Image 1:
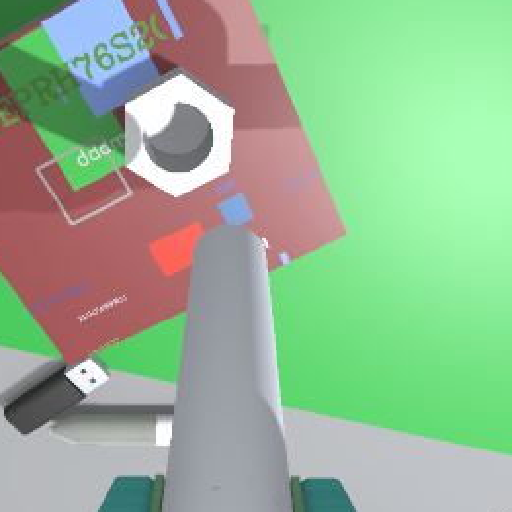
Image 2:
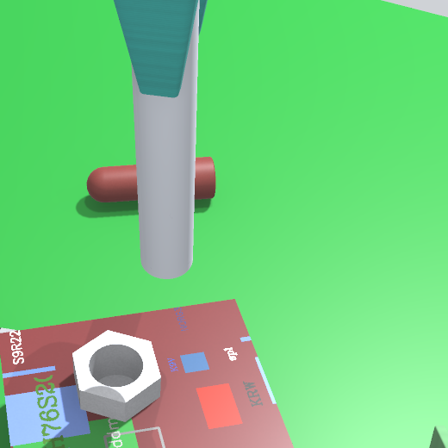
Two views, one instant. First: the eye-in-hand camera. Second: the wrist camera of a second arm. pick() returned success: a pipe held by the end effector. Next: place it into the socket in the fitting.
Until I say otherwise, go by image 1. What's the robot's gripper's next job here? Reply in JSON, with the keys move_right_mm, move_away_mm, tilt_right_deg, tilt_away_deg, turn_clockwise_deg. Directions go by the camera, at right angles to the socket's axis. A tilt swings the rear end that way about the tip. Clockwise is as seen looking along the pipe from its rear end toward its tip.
{"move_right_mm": -6.6, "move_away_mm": -14.8, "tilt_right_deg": 5, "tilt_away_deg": 2, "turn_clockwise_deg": 0}
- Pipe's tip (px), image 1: [229, 258]
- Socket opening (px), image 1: [178, 138]
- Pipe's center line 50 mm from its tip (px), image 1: [228, 394]
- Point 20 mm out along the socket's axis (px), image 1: [181, 162]
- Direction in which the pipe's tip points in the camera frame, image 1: [0.02, -0.50, 0.86]
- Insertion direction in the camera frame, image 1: [-0.08, -0.52, 0.85]
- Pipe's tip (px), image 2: [166, 258]
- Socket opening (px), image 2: [116, 365]
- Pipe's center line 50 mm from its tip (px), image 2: [165, 128]
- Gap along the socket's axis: 43.4 mm
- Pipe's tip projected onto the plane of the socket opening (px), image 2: [162, 352]
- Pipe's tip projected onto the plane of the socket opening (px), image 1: [213, 189]
